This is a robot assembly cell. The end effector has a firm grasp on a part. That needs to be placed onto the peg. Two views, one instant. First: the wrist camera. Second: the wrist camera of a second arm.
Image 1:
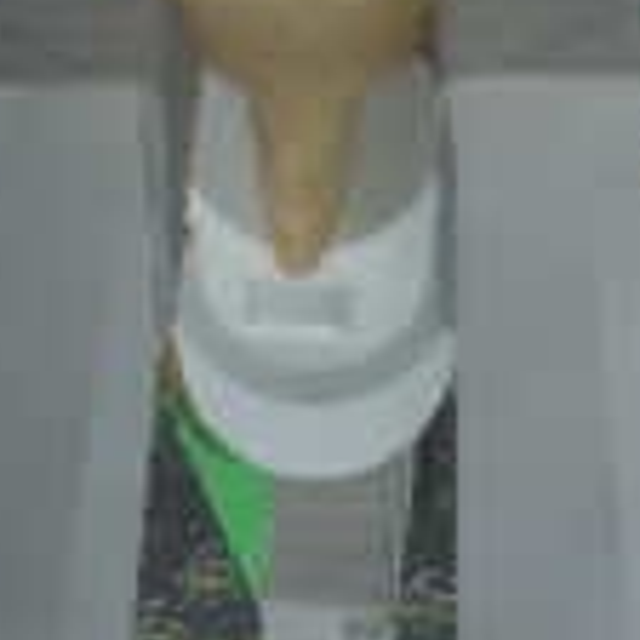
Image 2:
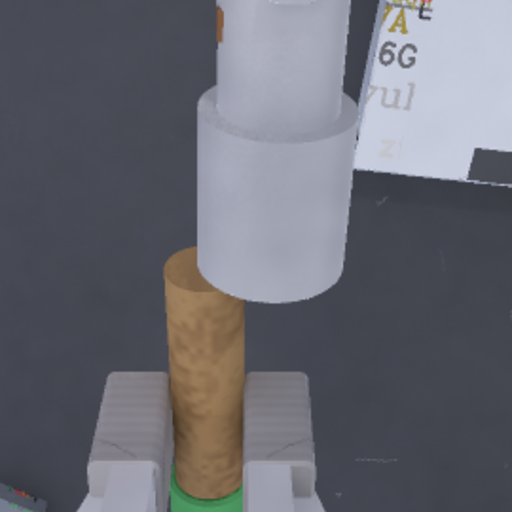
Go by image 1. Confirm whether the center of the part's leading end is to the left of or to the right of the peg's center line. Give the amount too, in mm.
8 mm right
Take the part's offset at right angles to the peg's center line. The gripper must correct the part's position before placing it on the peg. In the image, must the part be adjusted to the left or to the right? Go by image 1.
To the left
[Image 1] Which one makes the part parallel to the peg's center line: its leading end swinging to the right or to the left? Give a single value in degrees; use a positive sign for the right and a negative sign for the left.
2
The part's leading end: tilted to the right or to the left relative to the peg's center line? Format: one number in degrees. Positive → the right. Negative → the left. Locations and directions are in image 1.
-2
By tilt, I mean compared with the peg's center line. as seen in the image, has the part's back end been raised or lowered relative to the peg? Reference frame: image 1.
it's been raised.
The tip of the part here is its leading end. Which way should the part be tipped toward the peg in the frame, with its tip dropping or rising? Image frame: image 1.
rising
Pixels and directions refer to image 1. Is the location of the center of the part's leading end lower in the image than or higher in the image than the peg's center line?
lower
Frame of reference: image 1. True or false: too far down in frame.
True
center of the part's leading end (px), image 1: [317, 339]
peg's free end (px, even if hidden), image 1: [208, 260]
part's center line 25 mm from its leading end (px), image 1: [314, 230]
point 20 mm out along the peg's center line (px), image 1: [183, 182]
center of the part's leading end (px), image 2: [269, 263]
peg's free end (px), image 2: [204, 268]
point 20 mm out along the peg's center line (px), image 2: [200, 126]
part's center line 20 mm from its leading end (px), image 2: [278, 108]
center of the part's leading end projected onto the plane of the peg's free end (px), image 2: [269, 293]
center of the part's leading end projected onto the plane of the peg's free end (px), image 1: [320, 354]
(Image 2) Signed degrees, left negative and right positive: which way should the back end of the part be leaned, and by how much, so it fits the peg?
-2°
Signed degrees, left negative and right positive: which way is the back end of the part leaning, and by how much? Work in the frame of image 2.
+2°
